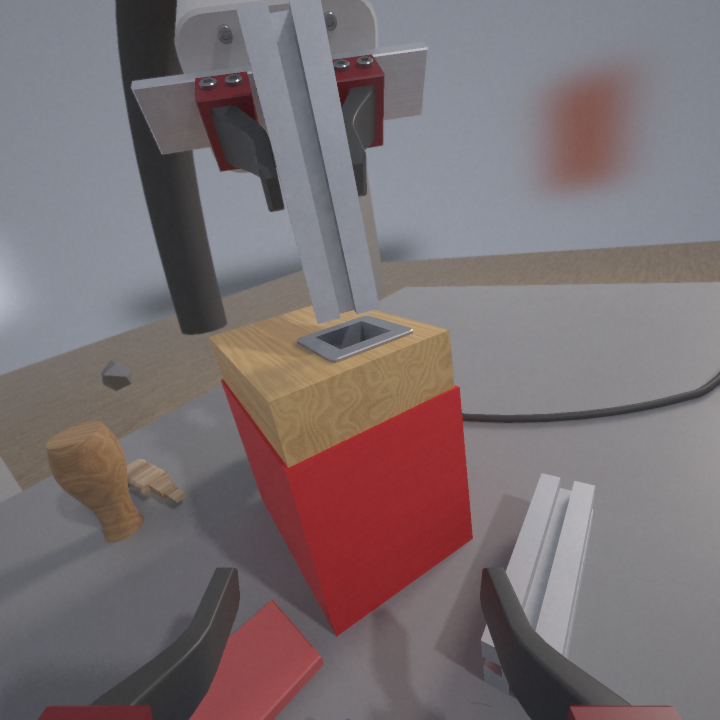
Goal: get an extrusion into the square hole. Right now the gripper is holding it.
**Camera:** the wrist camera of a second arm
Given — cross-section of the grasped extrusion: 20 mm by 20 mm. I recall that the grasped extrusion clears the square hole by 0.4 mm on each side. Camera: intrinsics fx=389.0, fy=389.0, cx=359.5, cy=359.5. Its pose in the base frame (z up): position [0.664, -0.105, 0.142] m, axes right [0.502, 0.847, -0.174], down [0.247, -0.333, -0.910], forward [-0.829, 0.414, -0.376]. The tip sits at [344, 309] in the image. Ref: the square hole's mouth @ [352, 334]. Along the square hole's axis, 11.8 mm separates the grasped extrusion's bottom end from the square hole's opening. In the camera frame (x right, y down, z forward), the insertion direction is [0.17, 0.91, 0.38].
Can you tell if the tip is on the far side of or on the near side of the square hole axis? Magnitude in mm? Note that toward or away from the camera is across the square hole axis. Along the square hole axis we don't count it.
8 mm to the near side

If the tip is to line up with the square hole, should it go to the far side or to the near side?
far side

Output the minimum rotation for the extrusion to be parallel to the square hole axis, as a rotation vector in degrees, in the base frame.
[-1, 1, 0]

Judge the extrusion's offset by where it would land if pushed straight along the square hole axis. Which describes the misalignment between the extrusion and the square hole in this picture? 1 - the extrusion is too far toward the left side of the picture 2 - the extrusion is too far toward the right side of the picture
1

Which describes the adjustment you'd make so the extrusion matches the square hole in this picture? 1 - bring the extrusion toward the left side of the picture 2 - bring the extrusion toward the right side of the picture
2

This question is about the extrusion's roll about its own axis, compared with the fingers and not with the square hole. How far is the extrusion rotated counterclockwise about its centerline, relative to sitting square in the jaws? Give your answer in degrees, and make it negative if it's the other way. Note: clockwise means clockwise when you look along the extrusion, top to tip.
0

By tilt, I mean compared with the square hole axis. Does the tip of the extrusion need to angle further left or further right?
Further left

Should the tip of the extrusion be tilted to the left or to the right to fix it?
The tip should be tilted to the left.

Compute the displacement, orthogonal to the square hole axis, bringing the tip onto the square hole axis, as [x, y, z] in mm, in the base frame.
[-7.1, 4.6, 0.0]

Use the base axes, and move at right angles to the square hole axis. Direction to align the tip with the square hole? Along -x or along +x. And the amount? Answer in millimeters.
7 mm -x

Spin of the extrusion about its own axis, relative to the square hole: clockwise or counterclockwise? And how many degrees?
20 degrees clockwise

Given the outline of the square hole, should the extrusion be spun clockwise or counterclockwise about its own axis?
counterclockwise
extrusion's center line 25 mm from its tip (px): [327, 232]
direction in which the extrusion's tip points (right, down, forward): [0.20, 0.91, 0.37]
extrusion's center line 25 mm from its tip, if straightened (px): [329, 231]
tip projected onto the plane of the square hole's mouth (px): [350, 342]
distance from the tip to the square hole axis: 8 mm
